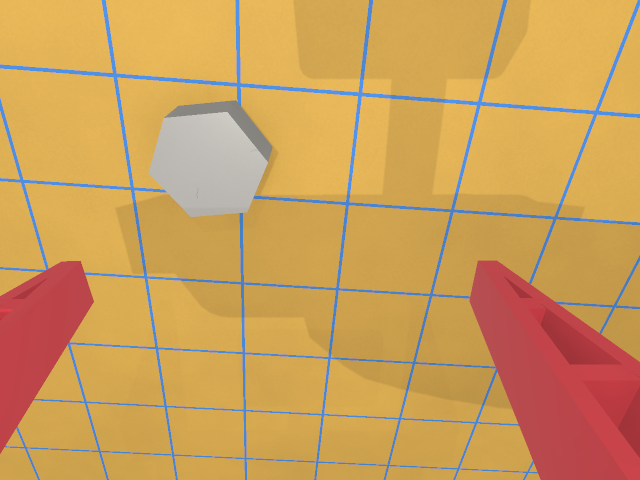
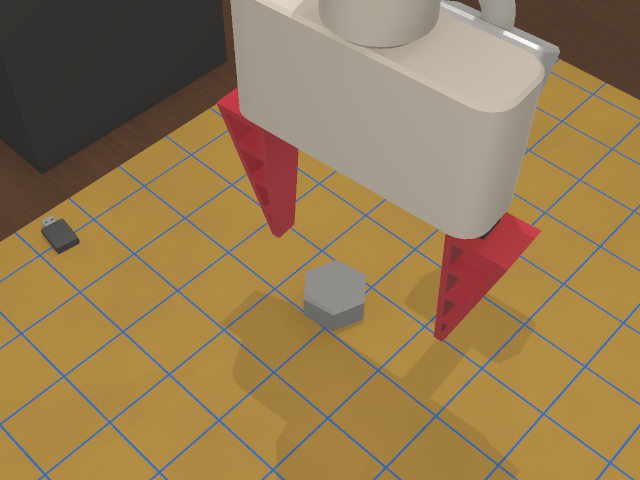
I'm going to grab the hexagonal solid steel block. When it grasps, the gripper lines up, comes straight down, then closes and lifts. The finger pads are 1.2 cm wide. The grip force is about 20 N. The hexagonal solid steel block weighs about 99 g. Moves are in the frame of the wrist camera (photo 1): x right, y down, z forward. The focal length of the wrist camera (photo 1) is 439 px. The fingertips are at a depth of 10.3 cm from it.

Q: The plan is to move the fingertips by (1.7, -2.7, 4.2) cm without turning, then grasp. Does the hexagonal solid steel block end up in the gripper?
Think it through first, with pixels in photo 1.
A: Open fingertips: (206, 188) and (480, 188)
Their height above the table: 0.5 cm
Way in: a finger hits the hexagonal solid steel block at (197, 183).
Answer: No
